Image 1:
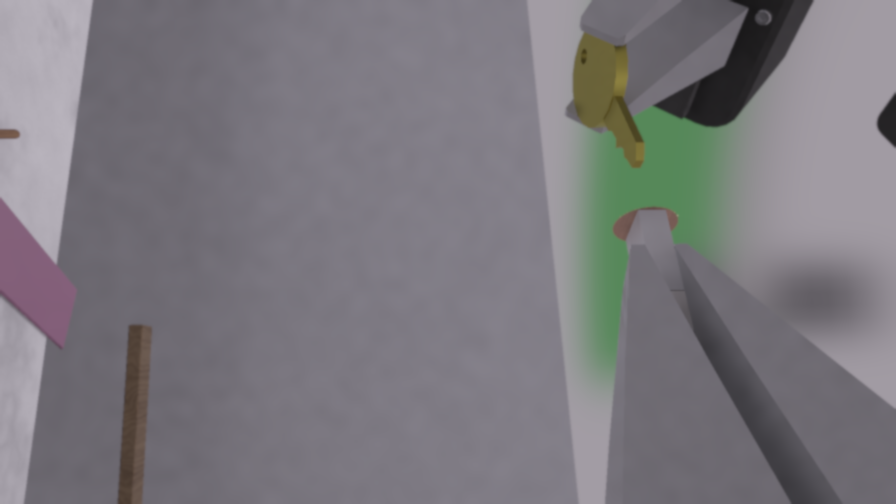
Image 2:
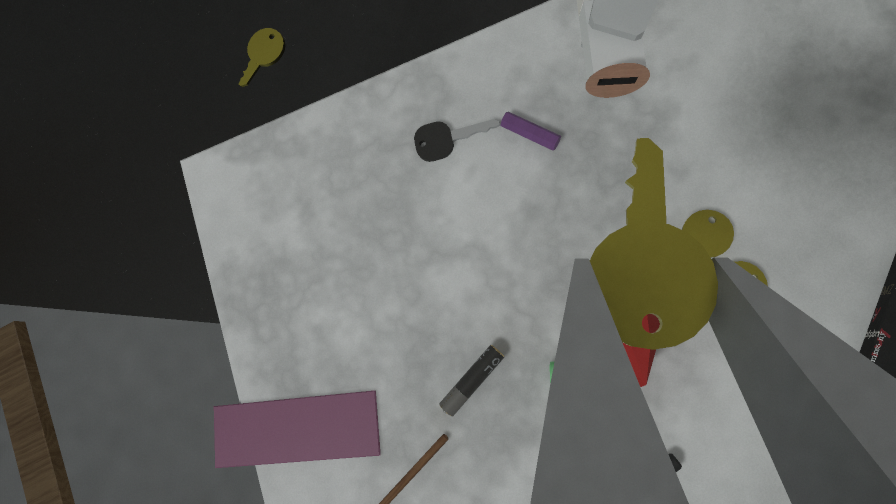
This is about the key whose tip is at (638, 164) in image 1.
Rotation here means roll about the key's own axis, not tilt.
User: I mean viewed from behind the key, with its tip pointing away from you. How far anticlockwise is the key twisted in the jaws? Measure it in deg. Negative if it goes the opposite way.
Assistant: 9
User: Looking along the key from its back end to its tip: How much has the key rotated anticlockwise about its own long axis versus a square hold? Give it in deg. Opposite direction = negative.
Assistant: 9
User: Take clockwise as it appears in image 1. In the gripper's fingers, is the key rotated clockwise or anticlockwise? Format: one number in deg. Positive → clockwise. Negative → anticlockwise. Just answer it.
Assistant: 9
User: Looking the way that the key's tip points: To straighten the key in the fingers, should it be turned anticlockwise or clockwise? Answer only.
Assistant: clockwise
